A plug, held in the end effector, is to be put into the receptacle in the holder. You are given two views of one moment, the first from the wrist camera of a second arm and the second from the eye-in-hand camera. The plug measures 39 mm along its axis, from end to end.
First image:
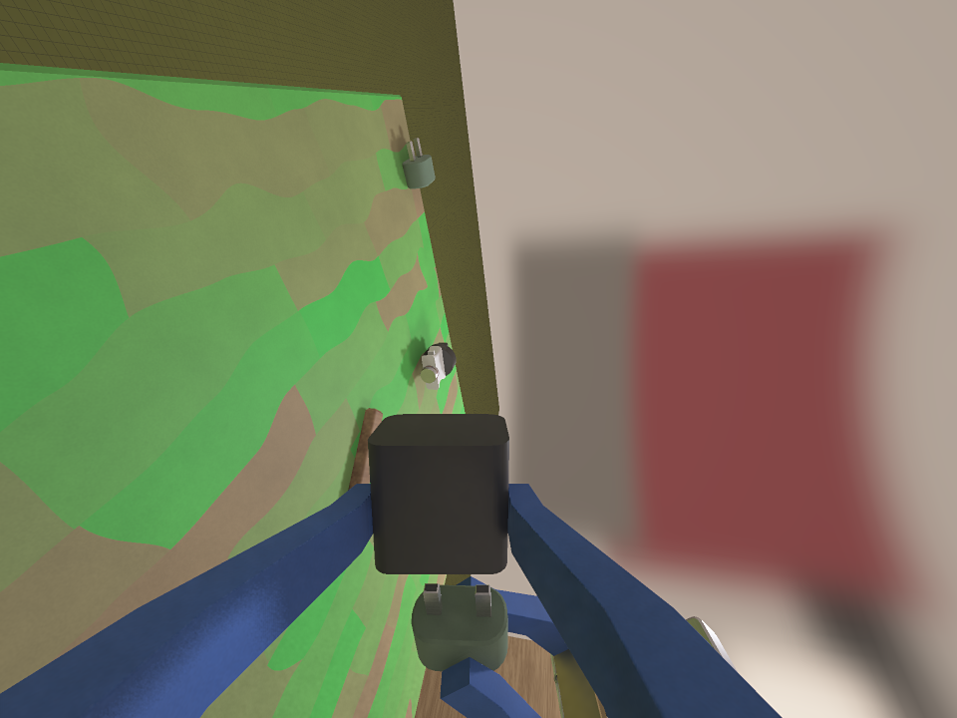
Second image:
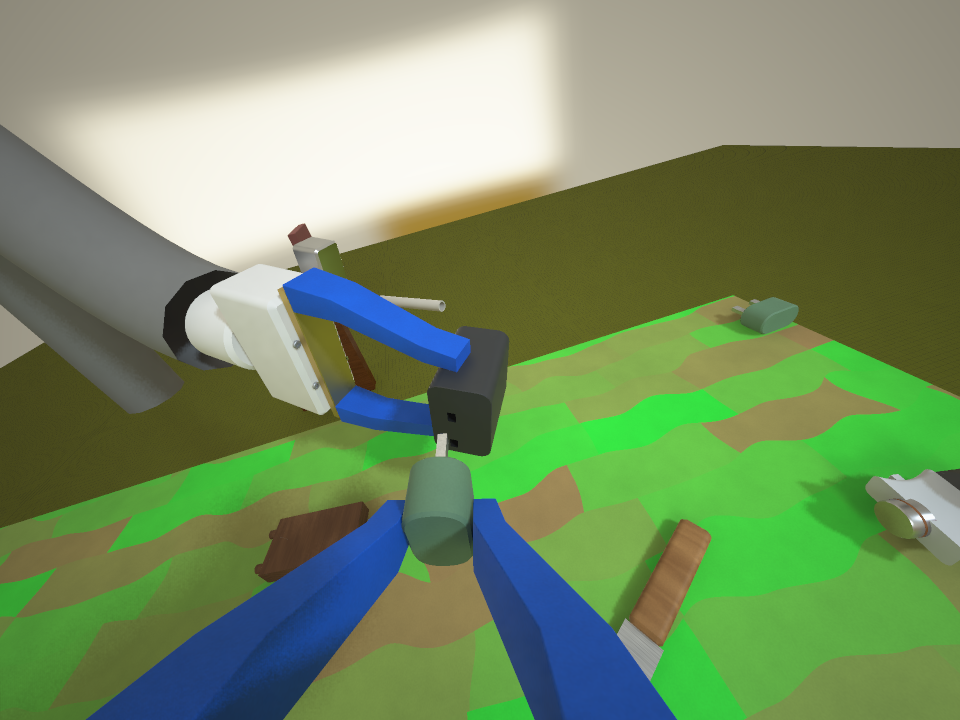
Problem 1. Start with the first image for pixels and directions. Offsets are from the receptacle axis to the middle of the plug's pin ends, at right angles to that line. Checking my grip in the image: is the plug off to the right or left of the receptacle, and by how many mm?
Right, 12.1 mm

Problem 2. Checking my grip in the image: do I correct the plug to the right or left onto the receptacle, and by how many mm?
Left, 12.1 mm

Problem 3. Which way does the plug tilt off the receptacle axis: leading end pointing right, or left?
left

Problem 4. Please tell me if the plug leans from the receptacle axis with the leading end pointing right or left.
left

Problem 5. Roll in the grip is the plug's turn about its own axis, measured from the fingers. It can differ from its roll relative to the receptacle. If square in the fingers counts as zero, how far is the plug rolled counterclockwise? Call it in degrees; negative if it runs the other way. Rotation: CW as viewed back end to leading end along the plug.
+4

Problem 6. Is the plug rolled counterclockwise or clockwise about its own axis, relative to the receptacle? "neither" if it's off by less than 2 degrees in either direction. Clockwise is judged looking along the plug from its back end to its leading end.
counterclockwise

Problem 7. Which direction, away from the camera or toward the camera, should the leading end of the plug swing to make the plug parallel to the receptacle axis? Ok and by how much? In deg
away, 14 degrees

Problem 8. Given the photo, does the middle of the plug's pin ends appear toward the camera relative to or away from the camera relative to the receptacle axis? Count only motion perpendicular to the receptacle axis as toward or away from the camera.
away
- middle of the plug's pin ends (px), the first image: (456, 588)
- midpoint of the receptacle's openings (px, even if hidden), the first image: (426, 551)
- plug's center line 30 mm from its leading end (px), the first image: (461, 629)
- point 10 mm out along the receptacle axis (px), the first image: (427, 573)
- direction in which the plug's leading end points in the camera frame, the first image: [-0.04, -0.92, -0.40]
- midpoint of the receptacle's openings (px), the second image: (452, 431)
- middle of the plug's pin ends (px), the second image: (446, 452)
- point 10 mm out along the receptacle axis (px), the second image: (447, 446)
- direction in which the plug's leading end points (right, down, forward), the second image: [-0.01, -0.62, 0.79]
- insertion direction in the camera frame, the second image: [0.23, -0.64, 0.74]
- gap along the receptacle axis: 20.8 mm
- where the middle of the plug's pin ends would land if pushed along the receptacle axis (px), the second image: (459, 418)
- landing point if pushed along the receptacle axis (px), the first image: (456, 544)

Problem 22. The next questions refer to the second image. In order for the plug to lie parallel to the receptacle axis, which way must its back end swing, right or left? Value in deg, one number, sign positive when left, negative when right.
+13

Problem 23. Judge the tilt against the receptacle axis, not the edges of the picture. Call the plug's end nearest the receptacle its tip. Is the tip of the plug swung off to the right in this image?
No.
